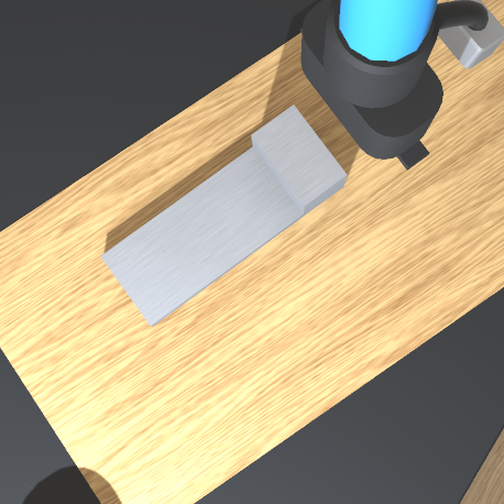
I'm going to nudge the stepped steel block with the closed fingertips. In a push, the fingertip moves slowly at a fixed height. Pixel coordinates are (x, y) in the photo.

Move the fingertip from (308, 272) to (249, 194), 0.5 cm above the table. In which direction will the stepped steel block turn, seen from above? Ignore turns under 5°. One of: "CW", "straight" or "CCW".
straight
